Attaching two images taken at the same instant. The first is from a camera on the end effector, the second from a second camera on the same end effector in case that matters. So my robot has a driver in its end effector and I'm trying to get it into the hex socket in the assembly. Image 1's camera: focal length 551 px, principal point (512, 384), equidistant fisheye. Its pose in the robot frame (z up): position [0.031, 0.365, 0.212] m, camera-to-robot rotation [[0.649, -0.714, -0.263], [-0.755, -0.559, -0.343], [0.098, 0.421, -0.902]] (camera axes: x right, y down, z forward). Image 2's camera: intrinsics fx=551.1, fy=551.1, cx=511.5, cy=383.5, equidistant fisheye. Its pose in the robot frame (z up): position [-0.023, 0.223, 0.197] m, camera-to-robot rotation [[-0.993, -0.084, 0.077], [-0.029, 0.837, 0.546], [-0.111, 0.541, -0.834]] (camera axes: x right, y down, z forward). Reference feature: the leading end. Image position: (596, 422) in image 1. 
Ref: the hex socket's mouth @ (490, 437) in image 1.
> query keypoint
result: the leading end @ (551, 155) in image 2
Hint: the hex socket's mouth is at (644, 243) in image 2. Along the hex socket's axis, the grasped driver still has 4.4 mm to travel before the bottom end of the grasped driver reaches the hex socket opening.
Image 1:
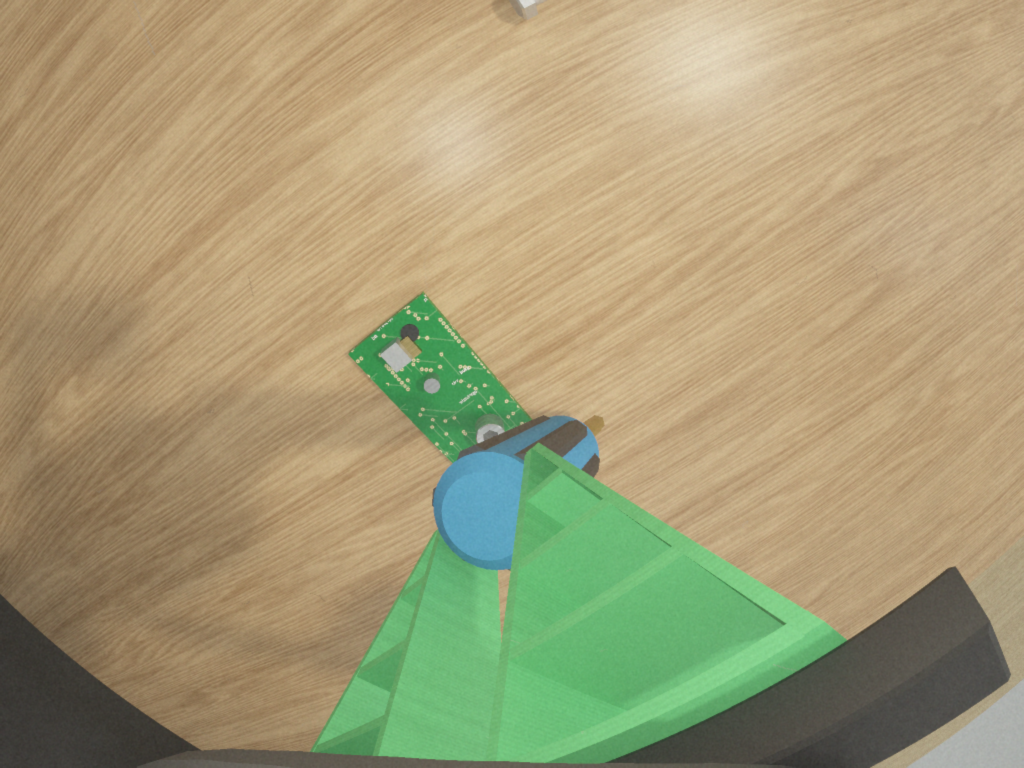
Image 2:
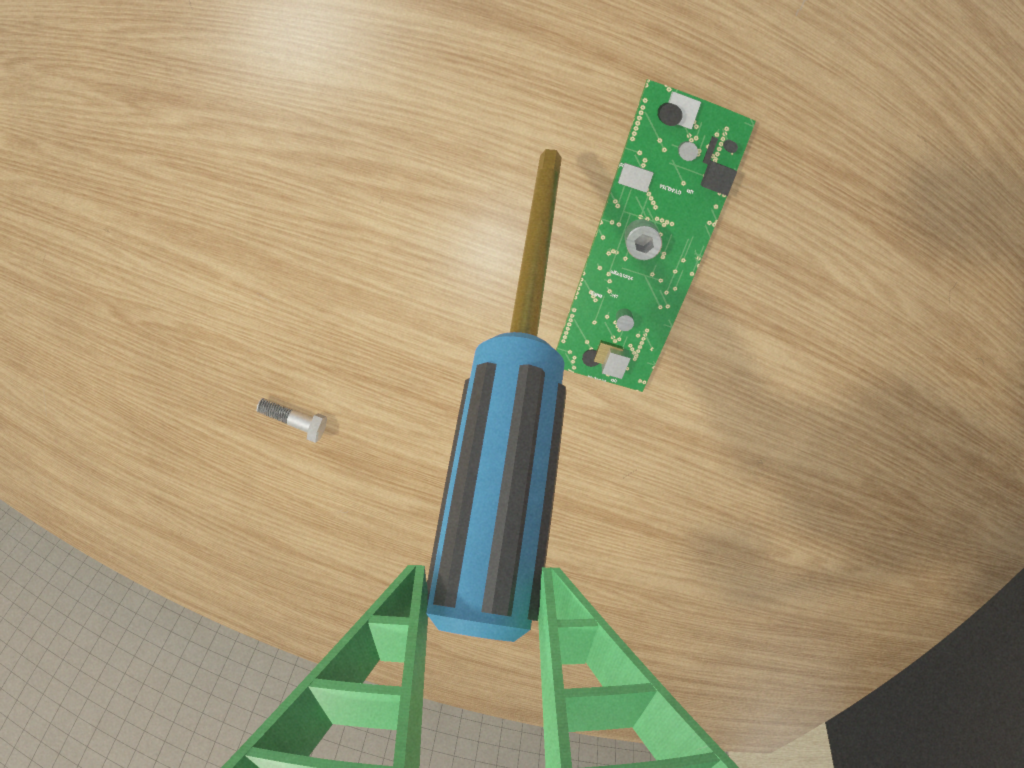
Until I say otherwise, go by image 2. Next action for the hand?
Swing the driver's rear end 3 deg right and 31 deg toward the top of the picture, pivoting on its leading end. Turn it 12 deg clockwise, as seen from its rear end. Shift the driver 33 mm right and 30 mm toward the bottom of the picture. Then guide it straight in.
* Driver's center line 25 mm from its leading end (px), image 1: (587, 430)
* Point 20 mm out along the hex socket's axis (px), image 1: (494, 463)
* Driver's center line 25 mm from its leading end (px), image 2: (542, 210)
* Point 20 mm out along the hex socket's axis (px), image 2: (651, 263)
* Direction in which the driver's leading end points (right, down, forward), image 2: [0.14, -0.89, 0.43]
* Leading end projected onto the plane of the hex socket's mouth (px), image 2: (551, 153)
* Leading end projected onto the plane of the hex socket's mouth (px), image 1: (594, 417)
